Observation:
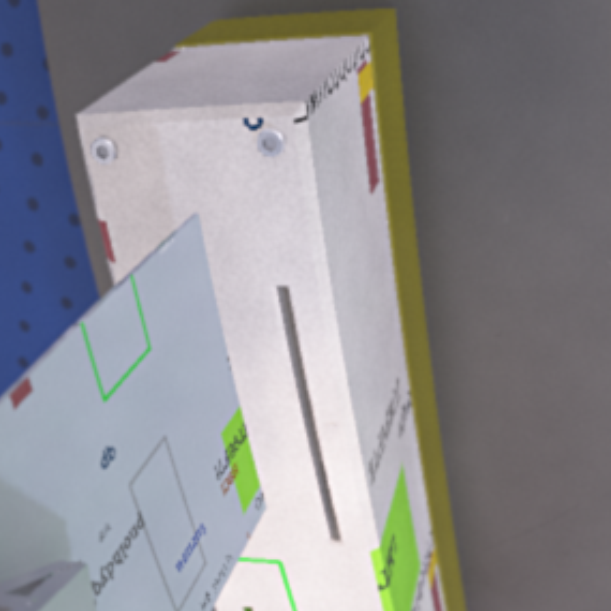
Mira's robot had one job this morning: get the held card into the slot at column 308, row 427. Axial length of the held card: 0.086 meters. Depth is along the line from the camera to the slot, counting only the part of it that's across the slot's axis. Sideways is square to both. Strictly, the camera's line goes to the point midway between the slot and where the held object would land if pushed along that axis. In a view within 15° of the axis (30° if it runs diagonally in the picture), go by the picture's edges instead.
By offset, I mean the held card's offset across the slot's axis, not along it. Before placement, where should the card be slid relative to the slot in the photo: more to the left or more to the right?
It should be slid more to the right.
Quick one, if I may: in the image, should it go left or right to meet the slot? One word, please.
right
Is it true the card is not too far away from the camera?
Yes
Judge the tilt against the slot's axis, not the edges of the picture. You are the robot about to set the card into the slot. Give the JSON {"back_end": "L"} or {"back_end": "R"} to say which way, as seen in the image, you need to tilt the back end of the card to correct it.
{"back_end": "R"}
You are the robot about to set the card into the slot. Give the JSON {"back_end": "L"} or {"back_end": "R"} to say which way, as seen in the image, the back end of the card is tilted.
{"back_end": "L"}
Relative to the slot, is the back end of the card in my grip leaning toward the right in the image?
No
